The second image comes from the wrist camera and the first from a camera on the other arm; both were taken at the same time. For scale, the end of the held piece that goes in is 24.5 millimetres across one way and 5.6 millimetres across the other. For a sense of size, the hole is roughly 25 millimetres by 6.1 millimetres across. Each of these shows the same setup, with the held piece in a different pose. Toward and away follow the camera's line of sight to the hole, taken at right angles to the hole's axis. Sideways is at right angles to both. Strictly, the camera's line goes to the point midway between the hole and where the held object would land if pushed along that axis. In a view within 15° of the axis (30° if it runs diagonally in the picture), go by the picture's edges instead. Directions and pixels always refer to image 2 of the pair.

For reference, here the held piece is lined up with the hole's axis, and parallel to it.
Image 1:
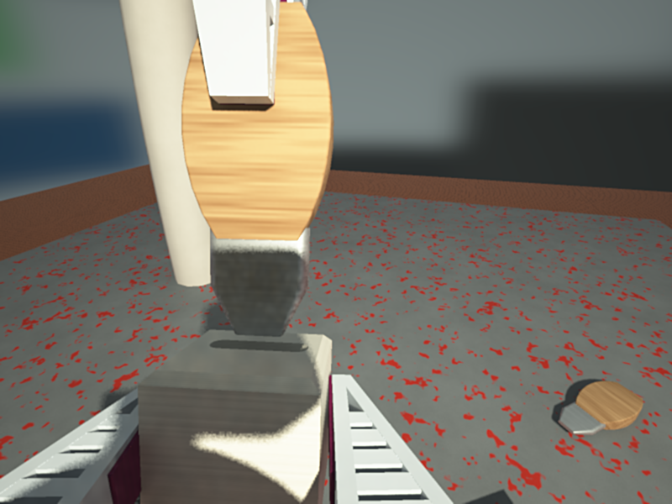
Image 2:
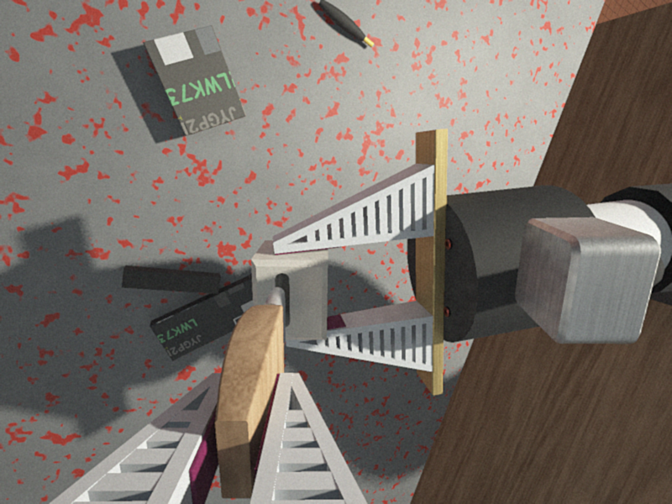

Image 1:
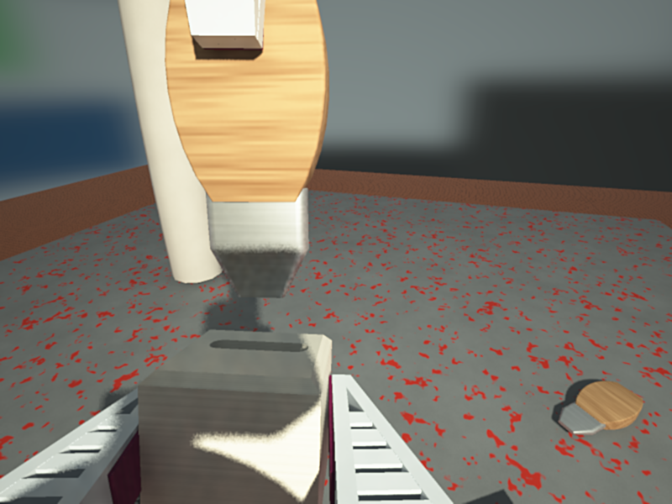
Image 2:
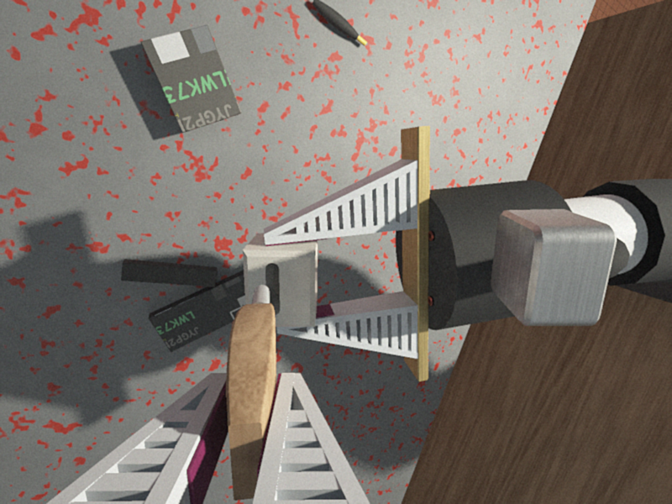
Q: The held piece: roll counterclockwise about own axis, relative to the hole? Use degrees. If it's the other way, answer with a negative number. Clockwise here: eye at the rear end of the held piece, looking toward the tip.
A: -0.5
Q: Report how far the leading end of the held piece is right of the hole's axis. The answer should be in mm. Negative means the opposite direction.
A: -2
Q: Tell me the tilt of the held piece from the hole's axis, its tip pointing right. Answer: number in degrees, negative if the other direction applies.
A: -7.2
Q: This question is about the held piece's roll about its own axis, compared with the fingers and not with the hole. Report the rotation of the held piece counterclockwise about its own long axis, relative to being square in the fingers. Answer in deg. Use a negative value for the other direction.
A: -0.6
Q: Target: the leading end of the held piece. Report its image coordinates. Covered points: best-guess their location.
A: (263, 300)
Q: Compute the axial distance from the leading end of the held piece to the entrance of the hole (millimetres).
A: 12
